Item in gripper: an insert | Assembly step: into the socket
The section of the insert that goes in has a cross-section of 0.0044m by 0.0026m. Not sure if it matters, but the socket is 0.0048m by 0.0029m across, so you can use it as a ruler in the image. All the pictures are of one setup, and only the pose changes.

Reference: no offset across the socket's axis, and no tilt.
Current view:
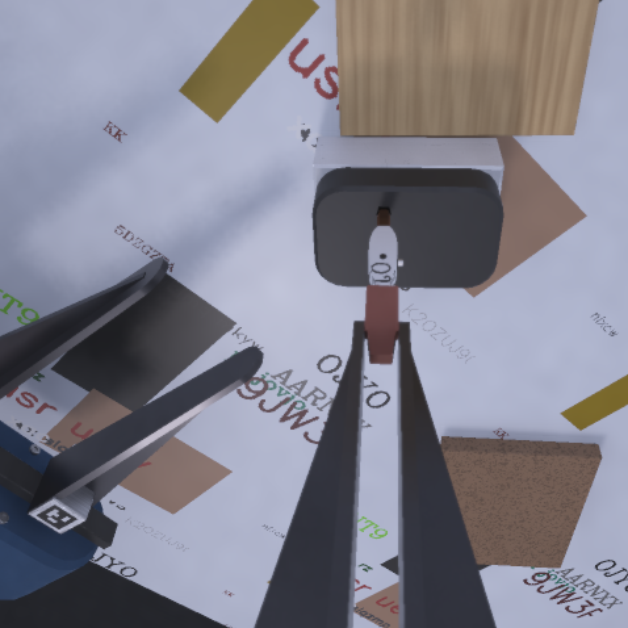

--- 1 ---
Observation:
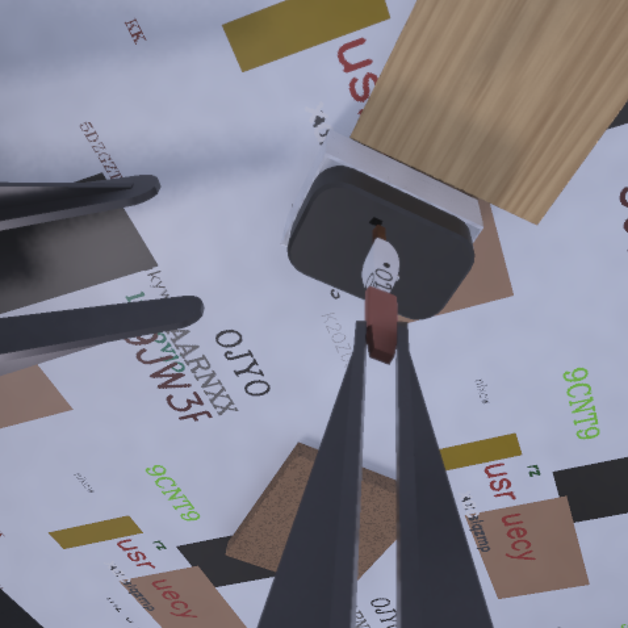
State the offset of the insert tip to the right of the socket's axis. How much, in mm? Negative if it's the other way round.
1
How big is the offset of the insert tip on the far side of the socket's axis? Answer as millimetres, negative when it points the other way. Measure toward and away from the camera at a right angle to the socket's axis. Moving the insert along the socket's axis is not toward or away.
-3

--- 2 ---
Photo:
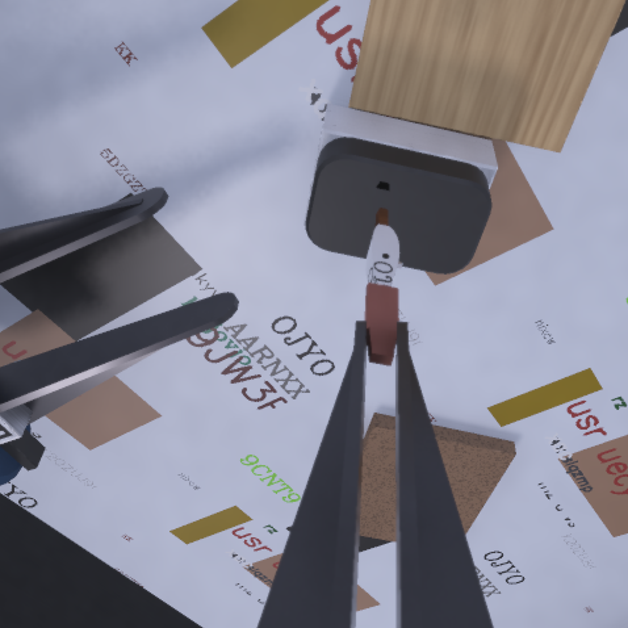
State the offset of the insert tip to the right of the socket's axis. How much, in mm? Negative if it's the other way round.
0
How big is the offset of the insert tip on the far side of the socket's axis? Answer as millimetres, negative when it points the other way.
0
